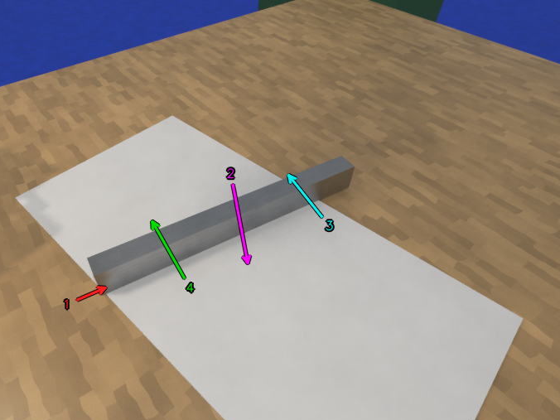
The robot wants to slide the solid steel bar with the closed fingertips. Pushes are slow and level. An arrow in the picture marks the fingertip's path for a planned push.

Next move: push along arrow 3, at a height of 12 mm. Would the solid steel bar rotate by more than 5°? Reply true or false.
true
